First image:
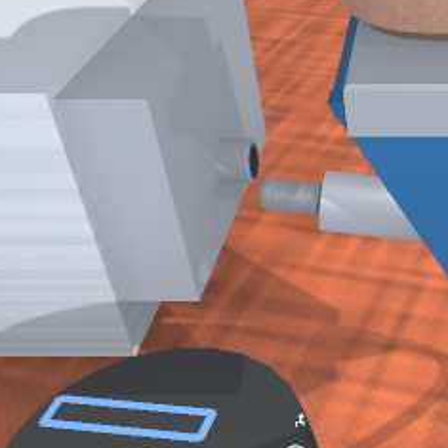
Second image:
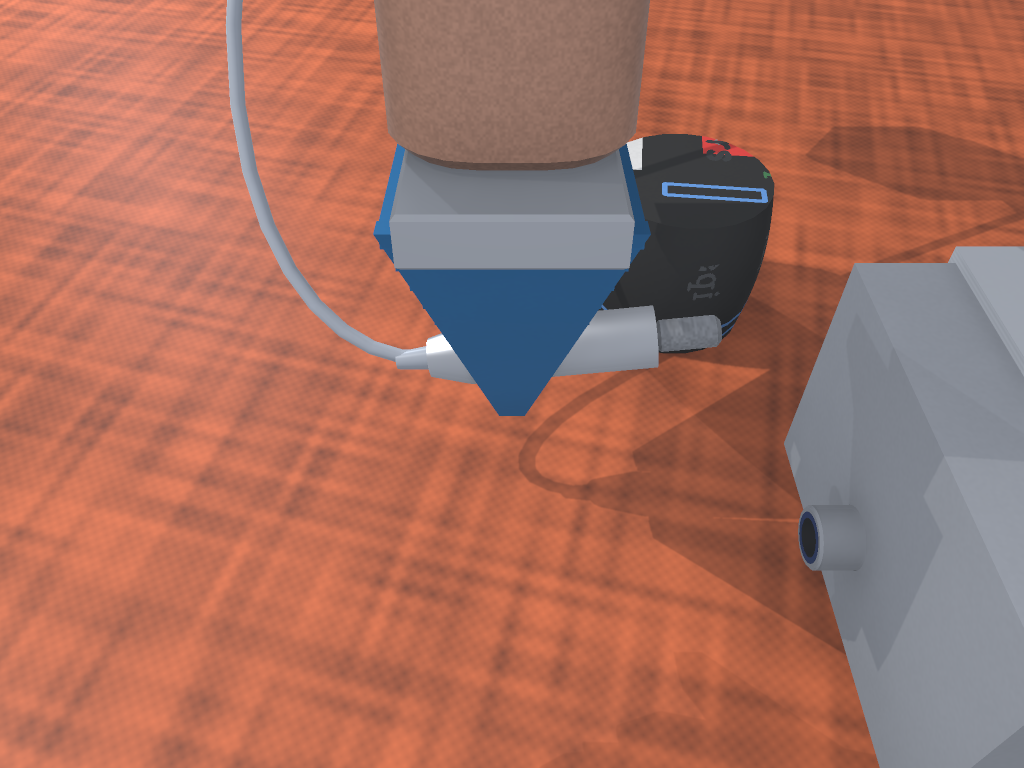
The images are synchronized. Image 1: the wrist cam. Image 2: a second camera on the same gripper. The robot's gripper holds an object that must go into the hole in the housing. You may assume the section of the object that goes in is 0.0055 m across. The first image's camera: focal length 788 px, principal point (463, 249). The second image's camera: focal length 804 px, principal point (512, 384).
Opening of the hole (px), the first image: (253, 161)
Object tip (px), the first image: (260, 193)
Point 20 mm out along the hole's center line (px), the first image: (345, 161)
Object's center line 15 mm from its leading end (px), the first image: (346, 202)
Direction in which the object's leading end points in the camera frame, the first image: [-0.99, -0.11, -0.08]
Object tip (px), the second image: (719, 330)
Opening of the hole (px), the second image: (808, 537)
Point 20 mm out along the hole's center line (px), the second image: (679, 537)
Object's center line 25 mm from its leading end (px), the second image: (573, 344)
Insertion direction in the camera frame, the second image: [1.00, 0.00, 0.00]
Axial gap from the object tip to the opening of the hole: 10.3 mm
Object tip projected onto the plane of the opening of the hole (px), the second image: (780, 330)
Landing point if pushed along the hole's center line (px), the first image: (202, 193)
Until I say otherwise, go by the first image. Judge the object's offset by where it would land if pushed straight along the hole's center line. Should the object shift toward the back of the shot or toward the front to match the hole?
Toward the back
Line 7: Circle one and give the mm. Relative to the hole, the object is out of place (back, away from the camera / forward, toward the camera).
Forward, toward the camera, 34.9 mm
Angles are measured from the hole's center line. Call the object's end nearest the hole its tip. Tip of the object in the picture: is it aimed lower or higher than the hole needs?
higher
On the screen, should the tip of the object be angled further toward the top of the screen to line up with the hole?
No
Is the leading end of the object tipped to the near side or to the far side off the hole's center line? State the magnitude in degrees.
3.8 deg to the near side
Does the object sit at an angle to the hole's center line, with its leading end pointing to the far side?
No
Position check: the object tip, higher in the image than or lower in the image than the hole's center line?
Lower
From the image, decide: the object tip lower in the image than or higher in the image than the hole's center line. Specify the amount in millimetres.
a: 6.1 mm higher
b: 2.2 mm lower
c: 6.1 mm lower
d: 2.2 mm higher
c
